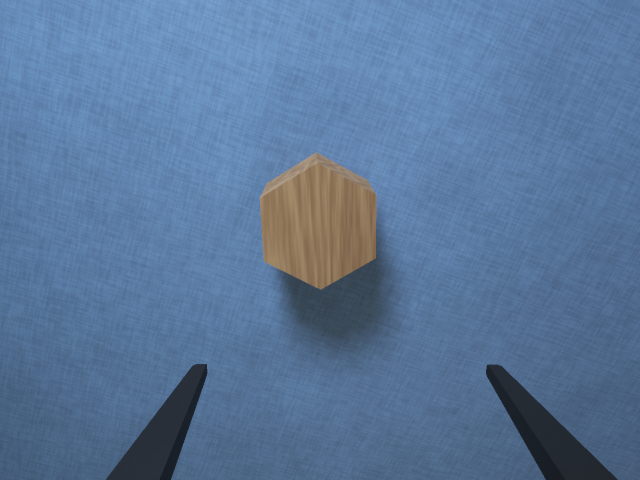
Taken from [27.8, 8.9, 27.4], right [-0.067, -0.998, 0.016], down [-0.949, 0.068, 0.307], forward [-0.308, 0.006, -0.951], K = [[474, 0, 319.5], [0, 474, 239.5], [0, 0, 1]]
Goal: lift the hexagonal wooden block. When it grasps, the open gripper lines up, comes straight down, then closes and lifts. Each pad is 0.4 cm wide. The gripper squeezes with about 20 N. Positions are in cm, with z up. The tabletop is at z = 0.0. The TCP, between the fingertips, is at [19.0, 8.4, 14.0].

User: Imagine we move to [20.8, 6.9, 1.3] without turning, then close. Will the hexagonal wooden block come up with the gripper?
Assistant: No.

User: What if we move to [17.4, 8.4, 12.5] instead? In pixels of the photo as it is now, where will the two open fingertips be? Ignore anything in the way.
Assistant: [221, 384] and [470, 384]

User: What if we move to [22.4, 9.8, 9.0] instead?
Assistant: [186, 227] and [412, 229]

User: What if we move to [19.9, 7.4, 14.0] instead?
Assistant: [235, 340] and [519, 341]

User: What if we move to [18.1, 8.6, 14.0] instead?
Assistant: [204, 393] and [478, 393]

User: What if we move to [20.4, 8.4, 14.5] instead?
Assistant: [197, 337] and [493, 338]

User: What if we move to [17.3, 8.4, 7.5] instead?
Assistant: [241, 321] and [436, 322]
